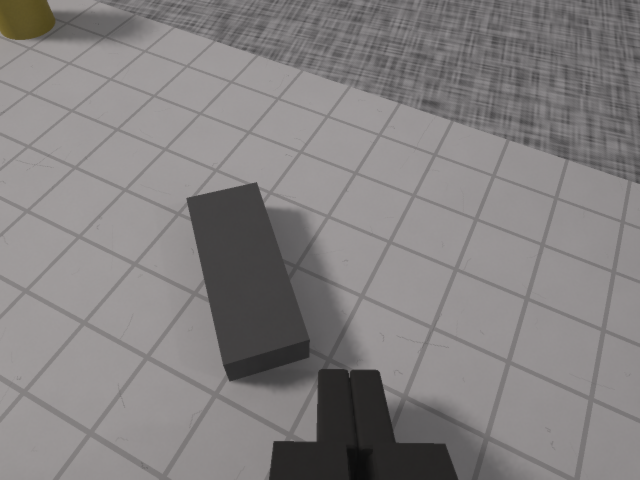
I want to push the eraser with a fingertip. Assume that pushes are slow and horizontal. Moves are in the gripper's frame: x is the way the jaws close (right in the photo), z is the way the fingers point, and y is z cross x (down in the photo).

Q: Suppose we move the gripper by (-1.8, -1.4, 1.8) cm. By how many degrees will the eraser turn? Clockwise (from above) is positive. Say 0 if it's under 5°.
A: 0

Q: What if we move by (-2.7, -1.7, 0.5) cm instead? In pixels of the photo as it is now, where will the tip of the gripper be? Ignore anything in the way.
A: (246, 331)

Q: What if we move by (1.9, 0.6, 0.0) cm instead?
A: (417, 423)

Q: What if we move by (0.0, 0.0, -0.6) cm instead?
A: (349, 417)
